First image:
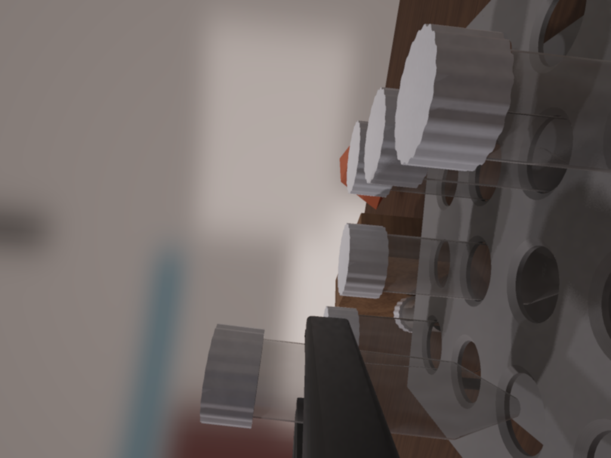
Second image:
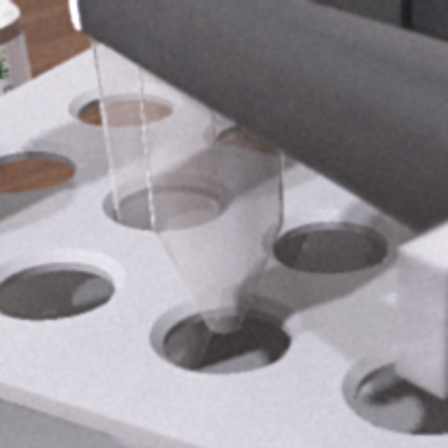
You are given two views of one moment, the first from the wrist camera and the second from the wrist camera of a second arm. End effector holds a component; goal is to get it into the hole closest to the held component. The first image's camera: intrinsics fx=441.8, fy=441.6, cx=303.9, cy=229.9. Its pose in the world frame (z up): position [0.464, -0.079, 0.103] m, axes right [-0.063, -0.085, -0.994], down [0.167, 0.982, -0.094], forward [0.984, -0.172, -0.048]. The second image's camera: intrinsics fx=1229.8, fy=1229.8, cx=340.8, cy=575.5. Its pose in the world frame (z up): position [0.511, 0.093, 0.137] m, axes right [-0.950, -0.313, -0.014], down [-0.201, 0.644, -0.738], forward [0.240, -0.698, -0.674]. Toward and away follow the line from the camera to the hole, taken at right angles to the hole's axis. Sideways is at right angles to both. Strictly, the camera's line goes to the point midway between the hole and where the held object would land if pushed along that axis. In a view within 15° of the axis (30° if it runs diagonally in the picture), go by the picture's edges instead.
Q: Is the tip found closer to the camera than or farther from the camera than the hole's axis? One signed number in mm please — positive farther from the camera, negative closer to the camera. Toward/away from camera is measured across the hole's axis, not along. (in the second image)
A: +1.4
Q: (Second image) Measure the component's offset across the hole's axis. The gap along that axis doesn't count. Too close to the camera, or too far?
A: Too far.
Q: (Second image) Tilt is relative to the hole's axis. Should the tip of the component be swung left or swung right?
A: It should be swung right.
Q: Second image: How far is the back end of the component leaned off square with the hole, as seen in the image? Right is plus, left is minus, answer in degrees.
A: 1.6°
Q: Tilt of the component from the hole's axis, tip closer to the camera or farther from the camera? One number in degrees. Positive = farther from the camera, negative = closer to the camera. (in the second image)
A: -1.7
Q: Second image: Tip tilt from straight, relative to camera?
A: 1.7° toward the camera.
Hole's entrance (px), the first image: [518, 412]
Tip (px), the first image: [515, 407]
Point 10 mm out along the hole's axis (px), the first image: [480, 409]
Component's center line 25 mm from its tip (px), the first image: [421, 396]
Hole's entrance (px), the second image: [226, 331]
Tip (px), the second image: [224, 325]
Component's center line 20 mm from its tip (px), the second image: [217, 201]
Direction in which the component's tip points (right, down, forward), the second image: [-0.01, 0.76, 0.65]
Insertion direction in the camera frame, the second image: [0.01, 0.74, 0.67]
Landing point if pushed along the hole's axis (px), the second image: [224, 327]
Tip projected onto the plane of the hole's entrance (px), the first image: [516, 407]
